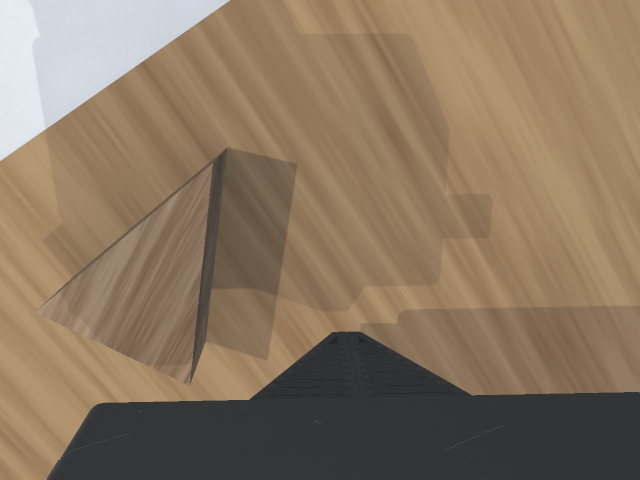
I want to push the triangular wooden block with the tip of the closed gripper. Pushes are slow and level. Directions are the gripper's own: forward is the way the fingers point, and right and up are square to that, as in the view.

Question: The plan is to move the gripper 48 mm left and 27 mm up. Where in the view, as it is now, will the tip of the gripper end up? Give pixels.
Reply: (173, 253)

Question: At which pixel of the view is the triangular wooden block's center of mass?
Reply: (157, 274)

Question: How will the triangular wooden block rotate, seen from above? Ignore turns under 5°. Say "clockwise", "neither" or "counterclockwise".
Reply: counterclockwise
